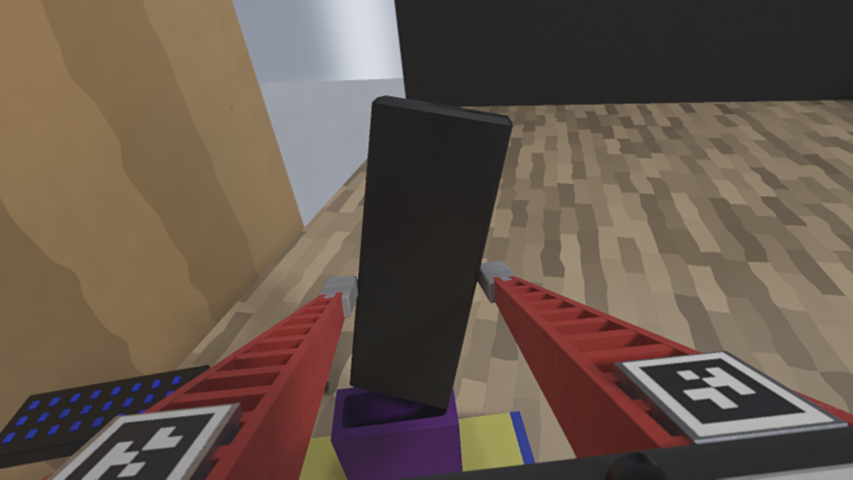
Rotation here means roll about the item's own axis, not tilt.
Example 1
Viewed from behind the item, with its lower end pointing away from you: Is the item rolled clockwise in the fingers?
Yes
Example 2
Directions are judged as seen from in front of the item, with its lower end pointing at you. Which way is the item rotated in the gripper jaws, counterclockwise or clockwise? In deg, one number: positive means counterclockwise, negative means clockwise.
+14
